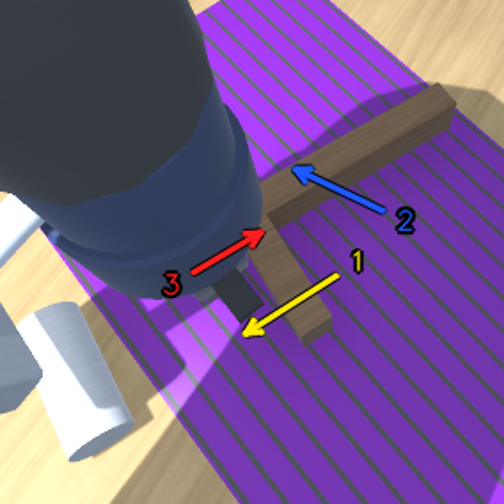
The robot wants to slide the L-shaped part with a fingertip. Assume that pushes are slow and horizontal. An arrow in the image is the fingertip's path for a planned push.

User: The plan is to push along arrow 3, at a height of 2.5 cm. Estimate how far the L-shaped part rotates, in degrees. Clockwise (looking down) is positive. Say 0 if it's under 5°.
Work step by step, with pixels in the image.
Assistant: The push goes from [193, 272] to [260, 232].
In the image, it goes mostly right.
The center of mass is at [327, 196]. Projected to the push's height, it's at [326, 190].
The push's line passes through the center of mass.
Pushing right, through the center of mass, slides it with almost no turn.
Answer: 0
